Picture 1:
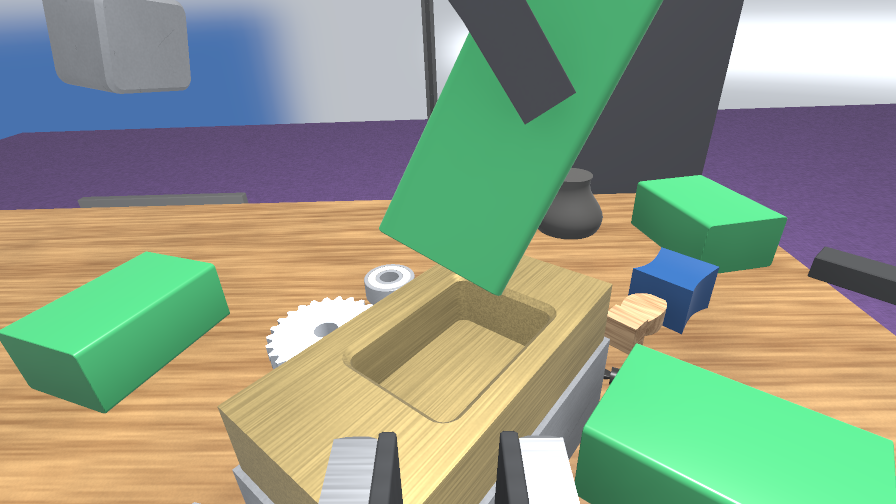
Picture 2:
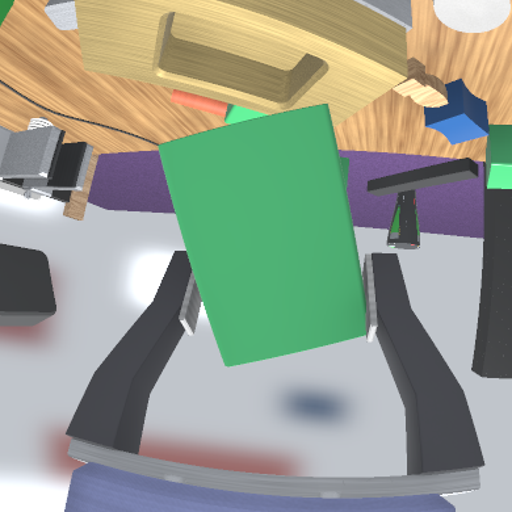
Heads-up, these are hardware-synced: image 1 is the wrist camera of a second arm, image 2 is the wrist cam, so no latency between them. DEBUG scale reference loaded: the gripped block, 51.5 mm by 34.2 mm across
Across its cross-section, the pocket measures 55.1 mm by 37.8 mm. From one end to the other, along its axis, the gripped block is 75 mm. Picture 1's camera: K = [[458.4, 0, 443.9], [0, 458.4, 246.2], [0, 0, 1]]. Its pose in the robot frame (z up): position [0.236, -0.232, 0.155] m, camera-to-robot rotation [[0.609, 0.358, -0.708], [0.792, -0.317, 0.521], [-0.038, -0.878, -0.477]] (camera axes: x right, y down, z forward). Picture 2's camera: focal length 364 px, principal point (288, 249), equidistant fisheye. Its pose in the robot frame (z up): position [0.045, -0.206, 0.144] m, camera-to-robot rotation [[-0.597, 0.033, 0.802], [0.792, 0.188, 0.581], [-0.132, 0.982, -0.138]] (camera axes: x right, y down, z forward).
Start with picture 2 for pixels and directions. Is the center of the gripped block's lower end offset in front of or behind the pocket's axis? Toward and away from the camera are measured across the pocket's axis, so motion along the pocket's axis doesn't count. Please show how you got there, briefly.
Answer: Picture 2: leading end at (244, 126), pocket at (234, 66)
Picture 1: leading end at (458, 248), pocket at (454, 332)
Let g be the gap along the axis, d the offset away from picture 2's camera, and s the offset to the right in picture 2
s ≈ 7.9 mm
In picture 2 it looks 18.6 mm out along the axis: 0.82 g + 0.57 d - 0.02 s = 18.6
In picture 1 it looks 1.9 mm across the axis (right is positive): 0.87 d + 0.49 s = 1.9
Solving: g = 24.5 mm, d = -2.3 mm
So: In front
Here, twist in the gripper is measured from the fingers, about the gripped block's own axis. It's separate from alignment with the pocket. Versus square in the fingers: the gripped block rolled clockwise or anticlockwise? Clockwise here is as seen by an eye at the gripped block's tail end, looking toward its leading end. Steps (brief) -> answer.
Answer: Across its leading end, its midline runs from (170, 146) to (320, 109)
Square in the fingers, that would run from (174, 146) to (321, 108)
So it's rolled about 9° clockwise
So: Clockwise
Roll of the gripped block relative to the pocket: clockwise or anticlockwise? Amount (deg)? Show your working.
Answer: Across its leading end, its midline runs from (170, 146) to (320, 109)
Matched to the pocket, that would run from (168, 144) to (311, 113)
So it's rolled about 21° anticlockwise
So: Anticlockwise, 21 deg
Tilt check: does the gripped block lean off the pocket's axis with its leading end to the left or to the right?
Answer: Left
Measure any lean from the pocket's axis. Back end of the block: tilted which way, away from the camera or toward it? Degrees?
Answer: Away from the camera, 20°
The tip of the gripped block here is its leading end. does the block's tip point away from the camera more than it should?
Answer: no
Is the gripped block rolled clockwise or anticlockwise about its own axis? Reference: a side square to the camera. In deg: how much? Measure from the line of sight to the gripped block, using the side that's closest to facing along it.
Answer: Anticlockwise, 2 deg
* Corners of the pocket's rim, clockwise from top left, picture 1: (343, 356), (460, 273), (554, 310), (446, 422)
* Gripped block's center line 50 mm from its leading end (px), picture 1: (541, 86)
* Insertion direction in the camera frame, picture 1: [0.04, 0.88, 0.48]
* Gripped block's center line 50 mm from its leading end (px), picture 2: (278, 267)
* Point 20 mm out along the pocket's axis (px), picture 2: (222, 113)
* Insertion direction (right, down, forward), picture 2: [0.13, -0.98, 0.14]
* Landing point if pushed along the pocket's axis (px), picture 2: (256, 67)
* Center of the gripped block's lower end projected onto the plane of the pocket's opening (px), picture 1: (460, 315)
